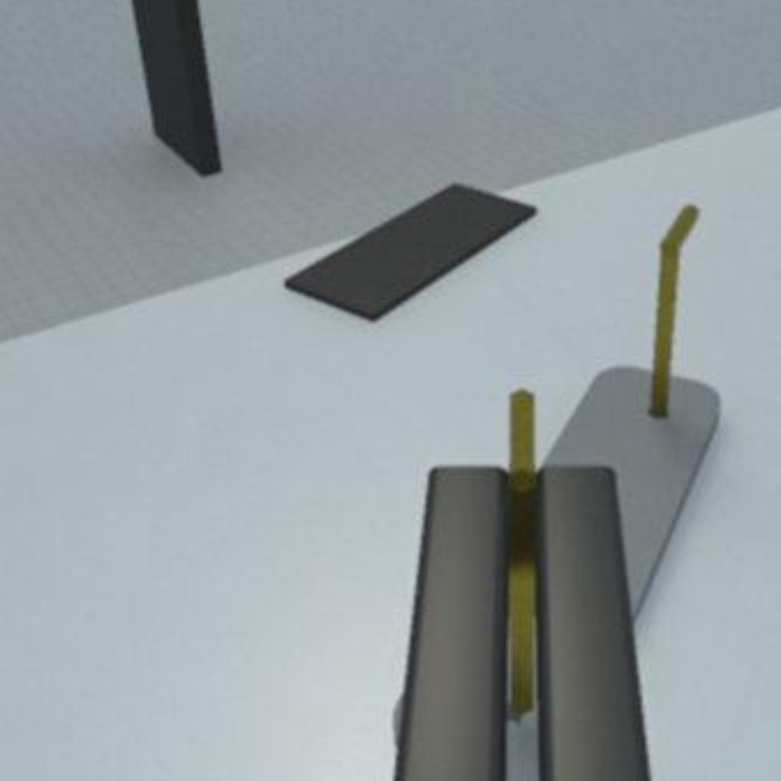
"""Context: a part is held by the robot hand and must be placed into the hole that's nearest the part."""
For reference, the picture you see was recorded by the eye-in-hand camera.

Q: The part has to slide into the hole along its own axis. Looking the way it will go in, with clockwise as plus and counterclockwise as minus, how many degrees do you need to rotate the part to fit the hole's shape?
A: +22°

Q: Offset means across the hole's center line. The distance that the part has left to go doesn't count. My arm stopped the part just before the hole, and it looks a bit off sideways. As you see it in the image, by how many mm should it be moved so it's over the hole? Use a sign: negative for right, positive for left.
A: +2.2 mm

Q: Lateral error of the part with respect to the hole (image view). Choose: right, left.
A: Right

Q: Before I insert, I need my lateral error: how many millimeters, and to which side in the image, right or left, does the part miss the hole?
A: 2.2 mm, right

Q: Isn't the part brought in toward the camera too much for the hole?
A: Yes

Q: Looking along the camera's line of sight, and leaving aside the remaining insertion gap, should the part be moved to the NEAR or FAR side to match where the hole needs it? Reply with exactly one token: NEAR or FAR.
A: FAR

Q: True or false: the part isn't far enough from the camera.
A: True
